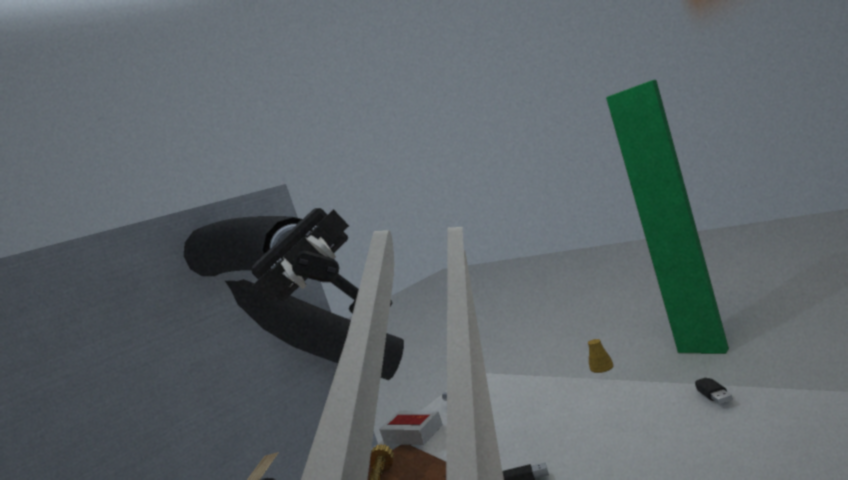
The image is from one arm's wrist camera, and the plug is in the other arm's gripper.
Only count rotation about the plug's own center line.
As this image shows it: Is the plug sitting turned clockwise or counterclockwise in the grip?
counterclockwise
